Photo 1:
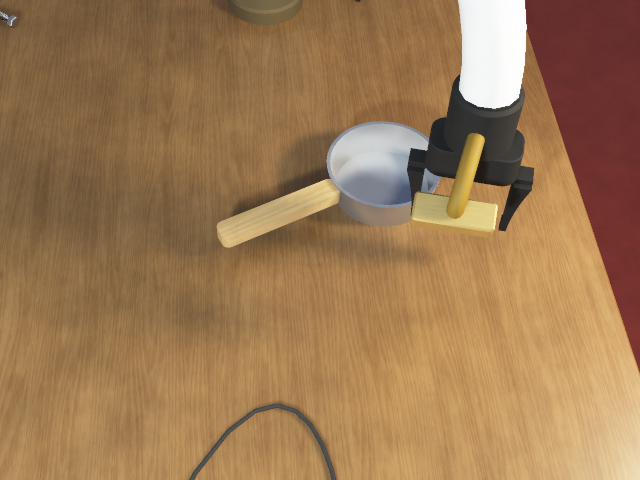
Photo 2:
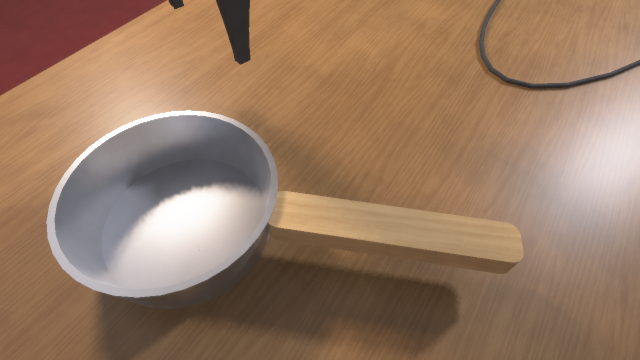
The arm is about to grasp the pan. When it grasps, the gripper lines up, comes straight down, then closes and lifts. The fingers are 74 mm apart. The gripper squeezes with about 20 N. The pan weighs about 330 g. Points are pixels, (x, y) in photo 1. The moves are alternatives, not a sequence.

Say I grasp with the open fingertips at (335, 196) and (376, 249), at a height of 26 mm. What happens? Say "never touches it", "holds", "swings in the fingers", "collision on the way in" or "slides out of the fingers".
collision on the way in

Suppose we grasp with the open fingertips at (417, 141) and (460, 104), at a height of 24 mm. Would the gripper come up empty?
Yes
